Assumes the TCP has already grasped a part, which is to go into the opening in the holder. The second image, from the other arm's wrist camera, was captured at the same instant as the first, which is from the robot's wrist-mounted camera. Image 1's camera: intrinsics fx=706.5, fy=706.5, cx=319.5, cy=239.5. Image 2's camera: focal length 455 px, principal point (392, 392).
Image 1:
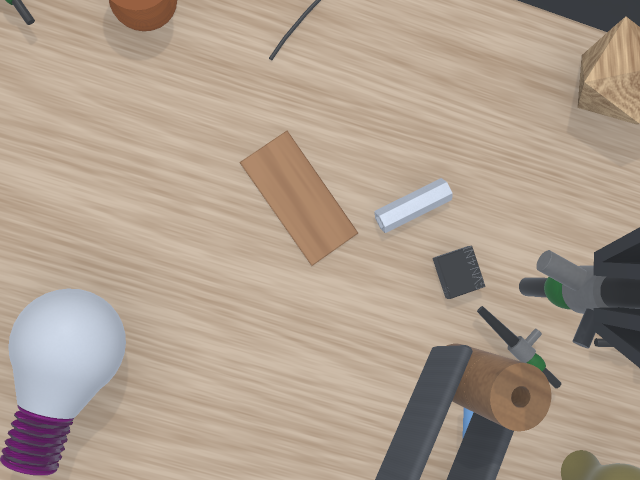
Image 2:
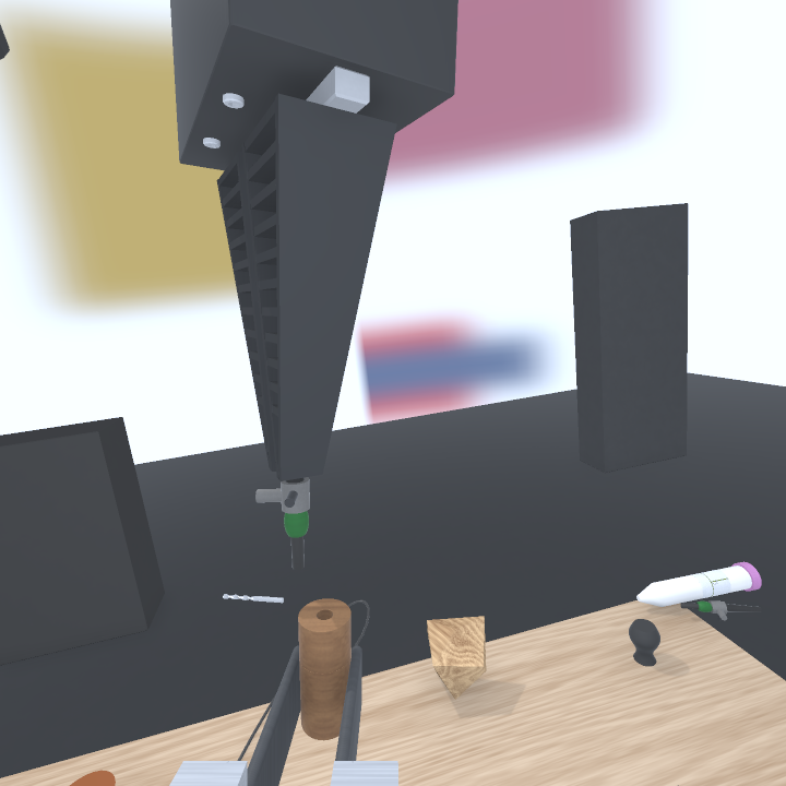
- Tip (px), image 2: (298, 566)
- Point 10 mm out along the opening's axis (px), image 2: (324, 584)
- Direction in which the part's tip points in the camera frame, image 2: [0.01, 0.99, 0.15]
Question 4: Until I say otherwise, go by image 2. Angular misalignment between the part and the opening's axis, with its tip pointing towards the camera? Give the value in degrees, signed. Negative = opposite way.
1
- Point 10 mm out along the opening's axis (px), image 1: (544, 406)
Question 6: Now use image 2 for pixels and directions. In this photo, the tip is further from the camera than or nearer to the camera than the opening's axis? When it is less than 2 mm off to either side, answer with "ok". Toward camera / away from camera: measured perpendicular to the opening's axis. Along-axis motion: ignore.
Further
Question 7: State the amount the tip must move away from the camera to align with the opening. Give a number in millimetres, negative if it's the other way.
-24.6
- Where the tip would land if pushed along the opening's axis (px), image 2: (298, 573)
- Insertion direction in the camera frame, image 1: [-0.24, 0.02, 0.97]
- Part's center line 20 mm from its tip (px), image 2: (296, 513)
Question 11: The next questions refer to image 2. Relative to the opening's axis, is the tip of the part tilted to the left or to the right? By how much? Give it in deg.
Right, 1 degree
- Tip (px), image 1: (526, 286)
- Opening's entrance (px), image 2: (324, 614)
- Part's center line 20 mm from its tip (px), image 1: (577, 289)
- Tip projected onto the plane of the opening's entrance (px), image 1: (521, 286)
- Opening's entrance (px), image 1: (521, 397)
